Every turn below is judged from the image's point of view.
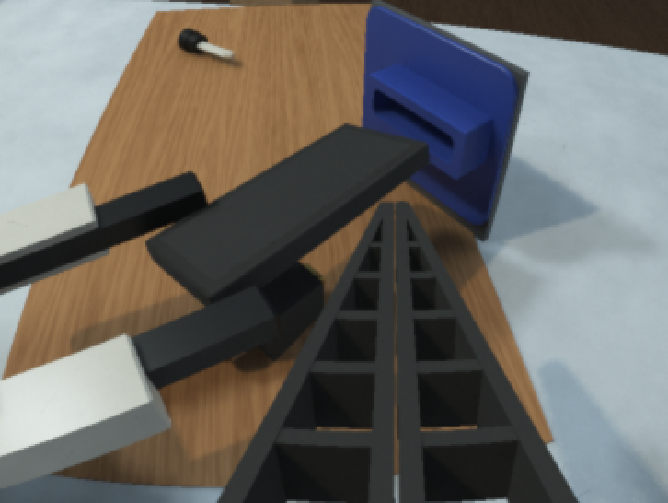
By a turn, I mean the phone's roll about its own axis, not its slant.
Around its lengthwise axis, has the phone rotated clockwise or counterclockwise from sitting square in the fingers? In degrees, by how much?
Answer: counterclockwise, 14°

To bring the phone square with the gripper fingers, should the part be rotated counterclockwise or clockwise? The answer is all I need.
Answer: clockwise
